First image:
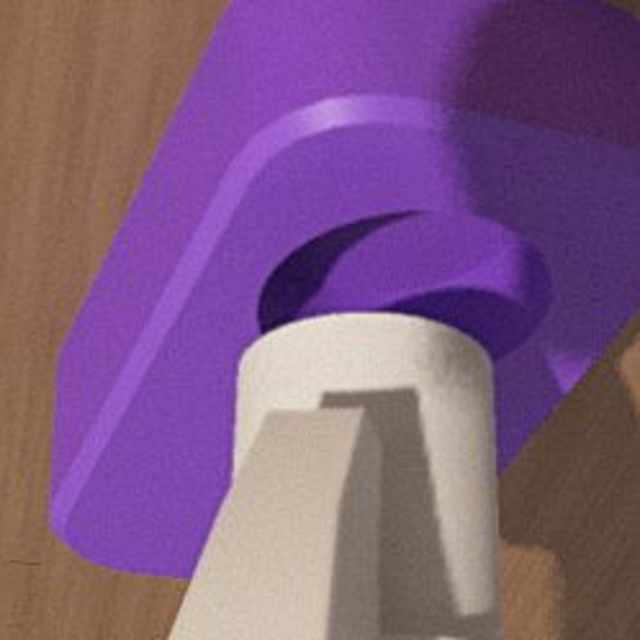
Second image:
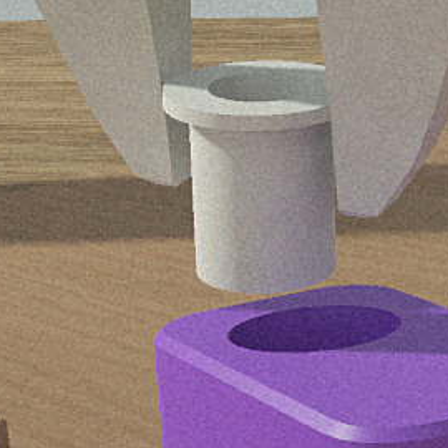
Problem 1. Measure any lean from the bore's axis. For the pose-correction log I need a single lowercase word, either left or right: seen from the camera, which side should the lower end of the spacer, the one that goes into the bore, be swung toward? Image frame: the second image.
right
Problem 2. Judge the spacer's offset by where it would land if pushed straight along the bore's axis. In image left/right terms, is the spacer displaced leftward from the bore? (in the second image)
Yes
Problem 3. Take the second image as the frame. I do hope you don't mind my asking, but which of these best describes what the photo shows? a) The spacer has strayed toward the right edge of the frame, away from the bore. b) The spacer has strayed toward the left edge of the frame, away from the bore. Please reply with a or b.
b
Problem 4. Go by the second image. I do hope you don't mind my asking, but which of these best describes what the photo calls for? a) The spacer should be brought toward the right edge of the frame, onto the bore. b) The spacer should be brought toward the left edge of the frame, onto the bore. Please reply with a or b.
a
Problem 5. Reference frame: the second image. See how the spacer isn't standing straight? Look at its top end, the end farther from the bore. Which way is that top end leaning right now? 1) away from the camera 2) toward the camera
2
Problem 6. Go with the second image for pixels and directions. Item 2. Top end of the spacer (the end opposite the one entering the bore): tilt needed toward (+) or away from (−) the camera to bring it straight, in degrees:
-8.7°
